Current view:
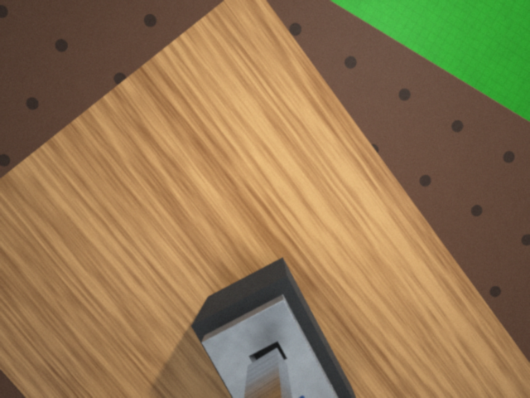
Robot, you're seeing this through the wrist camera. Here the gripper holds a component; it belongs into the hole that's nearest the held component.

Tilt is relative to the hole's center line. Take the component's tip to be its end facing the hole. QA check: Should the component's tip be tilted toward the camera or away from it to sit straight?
The tip should be tilted 5° toward the camera.
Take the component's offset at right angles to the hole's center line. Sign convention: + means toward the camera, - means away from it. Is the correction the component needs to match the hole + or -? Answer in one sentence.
The correction is -.
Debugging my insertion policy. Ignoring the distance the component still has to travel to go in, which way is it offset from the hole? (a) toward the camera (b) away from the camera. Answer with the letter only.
a
